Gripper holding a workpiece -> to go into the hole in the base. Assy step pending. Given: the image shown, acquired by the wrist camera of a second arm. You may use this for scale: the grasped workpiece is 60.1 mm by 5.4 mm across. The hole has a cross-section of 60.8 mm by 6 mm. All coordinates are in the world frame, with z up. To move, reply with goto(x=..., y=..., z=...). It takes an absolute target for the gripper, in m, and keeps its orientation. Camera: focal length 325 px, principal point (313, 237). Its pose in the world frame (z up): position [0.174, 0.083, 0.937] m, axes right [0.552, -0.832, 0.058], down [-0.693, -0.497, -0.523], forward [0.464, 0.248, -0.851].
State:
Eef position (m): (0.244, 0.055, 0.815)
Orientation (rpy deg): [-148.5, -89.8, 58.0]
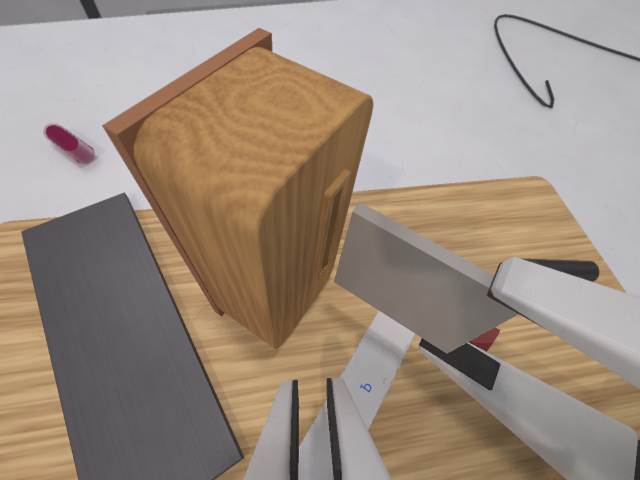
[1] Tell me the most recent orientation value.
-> [-148.5, -89.8, 58.0]
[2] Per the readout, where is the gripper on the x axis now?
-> 0.244 m
